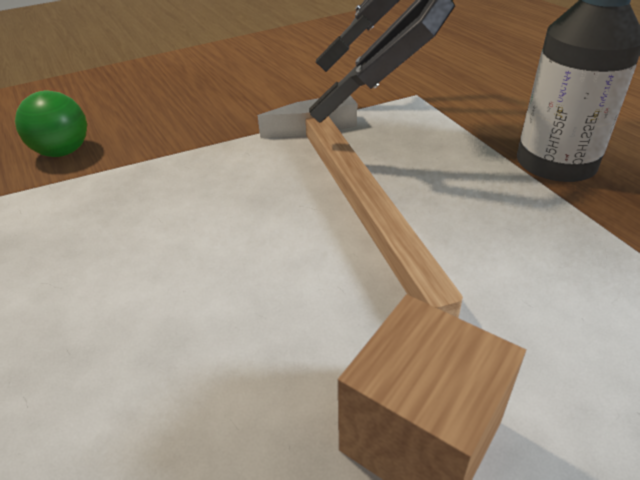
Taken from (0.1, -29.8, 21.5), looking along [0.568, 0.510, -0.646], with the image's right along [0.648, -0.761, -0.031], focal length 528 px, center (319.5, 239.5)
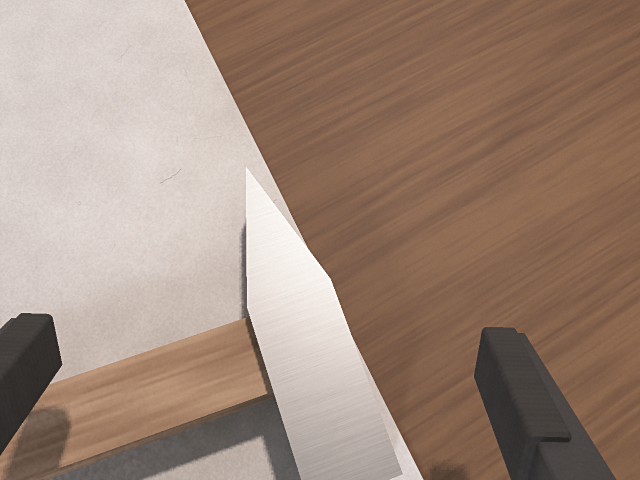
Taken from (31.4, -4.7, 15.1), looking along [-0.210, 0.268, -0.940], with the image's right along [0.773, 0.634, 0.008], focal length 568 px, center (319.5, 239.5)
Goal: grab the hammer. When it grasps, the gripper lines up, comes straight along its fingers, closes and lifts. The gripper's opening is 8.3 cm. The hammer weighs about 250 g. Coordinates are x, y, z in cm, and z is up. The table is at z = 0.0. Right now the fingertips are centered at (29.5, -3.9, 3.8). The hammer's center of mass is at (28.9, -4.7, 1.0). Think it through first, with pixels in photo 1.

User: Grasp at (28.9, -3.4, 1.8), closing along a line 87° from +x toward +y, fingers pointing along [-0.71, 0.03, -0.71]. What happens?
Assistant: Open fingertips: (274, 98) and (348, 129)
Their height above the table: 1.8 cm
Way in: clear.
The fingers overlap it by 0.8 cm from their tips.
They meet a corner or a slope.
That's too steep for friction to hold.
Answer: It slips out of the fingers as they lift.
